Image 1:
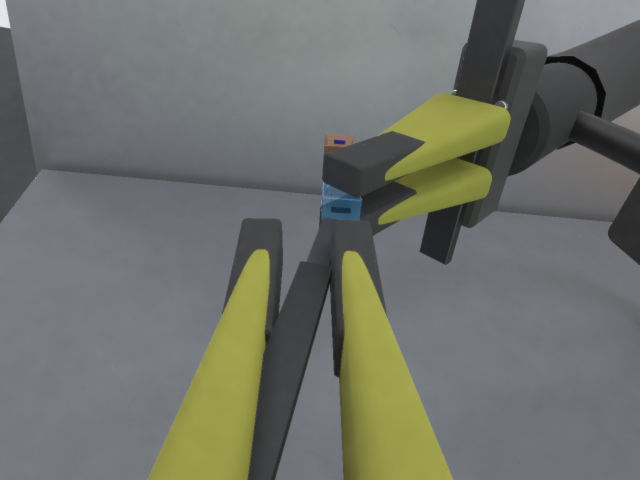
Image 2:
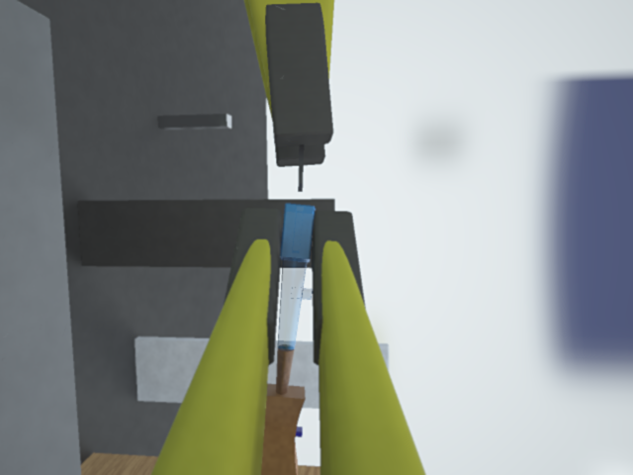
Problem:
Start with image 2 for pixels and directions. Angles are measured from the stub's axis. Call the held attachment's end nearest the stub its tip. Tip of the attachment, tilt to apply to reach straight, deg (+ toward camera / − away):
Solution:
-9°
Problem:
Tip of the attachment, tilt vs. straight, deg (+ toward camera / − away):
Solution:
9°
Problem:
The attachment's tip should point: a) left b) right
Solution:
a
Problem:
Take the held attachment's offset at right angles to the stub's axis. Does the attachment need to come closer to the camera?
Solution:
No.
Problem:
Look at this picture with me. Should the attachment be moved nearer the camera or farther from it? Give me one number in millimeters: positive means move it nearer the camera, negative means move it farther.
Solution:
-1.3 mm
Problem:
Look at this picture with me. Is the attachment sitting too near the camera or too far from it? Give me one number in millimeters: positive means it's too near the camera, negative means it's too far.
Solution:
+1.3 mm
